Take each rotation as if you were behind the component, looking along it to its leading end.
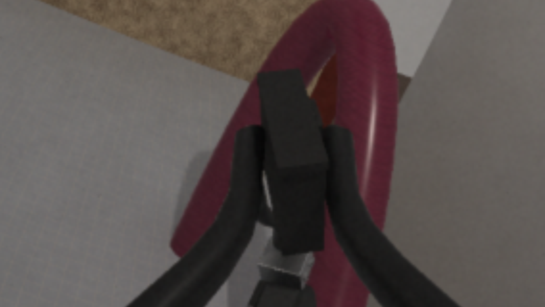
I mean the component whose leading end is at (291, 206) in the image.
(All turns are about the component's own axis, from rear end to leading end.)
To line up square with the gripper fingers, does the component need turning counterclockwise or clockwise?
Clockwise
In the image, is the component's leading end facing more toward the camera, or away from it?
Away
